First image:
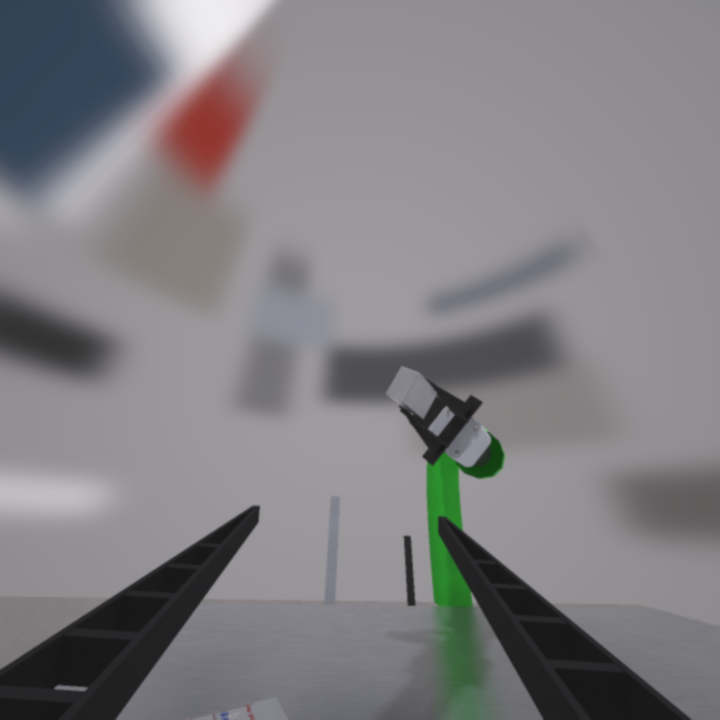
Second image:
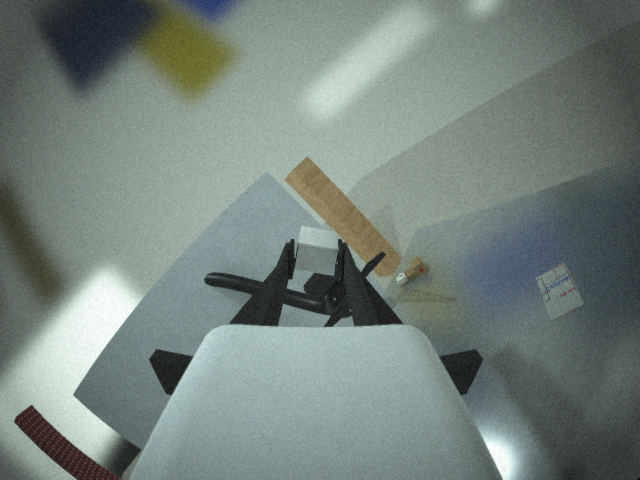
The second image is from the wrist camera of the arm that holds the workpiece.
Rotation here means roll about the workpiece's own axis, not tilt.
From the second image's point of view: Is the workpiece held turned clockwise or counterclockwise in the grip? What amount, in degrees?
10 degrees clockwise
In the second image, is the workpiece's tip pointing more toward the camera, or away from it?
away
